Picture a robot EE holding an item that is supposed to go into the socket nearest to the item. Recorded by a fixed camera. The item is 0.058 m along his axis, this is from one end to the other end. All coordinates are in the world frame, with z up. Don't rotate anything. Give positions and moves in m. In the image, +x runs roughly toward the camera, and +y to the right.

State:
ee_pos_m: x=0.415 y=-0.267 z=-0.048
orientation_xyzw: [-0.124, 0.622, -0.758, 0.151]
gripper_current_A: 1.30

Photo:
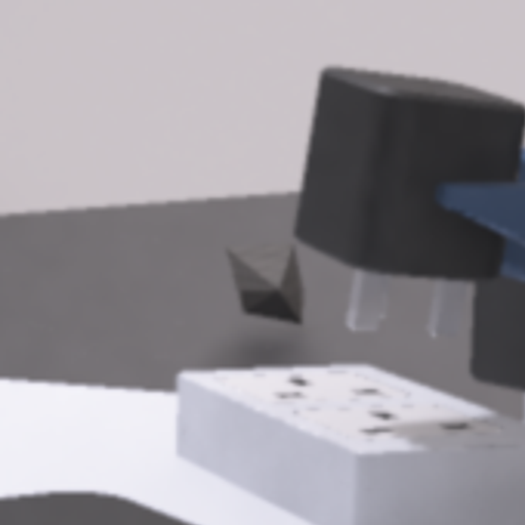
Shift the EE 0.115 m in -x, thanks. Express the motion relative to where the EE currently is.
x=-0.115 y=0.000 z=0.000
